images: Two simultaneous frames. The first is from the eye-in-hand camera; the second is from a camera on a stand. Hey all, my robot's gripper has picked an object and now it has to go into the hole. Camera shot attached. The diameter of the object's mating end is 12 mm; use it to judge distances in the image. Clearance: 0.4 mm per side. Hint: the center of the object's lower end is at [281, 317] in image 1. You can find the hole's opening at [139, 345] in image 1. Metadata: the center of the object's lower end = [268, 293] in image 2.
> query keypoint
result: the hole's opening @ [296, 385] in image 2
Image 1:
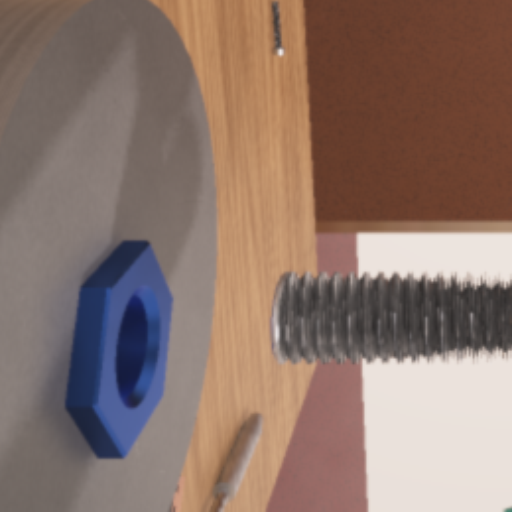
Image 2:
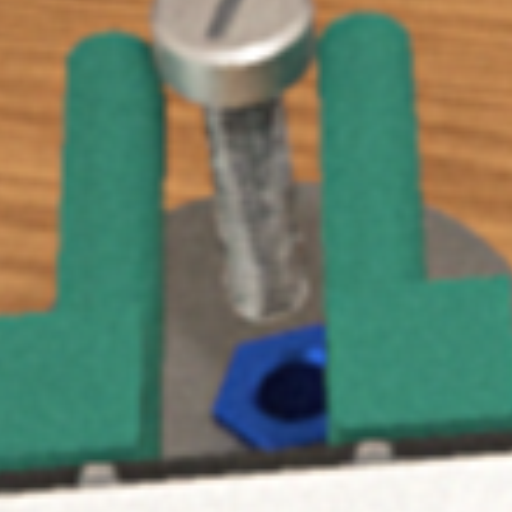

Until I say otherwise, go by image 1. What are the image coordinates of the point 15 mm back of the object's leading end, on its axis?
[396, 317]

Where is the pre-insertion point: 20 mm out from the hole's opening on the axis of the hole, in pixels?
[294, 345]

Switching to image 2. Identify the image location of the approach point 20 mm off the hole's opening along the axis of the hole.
[285, 294]

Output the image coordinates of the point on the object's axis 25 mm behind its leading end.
[252, 174]

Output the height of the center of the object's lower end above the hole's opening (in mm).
18.2

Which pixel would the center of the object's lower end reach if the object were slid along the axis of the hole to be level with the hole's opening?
[278, 375]

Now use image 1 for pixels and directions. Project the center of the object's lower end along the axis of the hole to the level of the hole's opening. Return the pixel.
[141, 317]
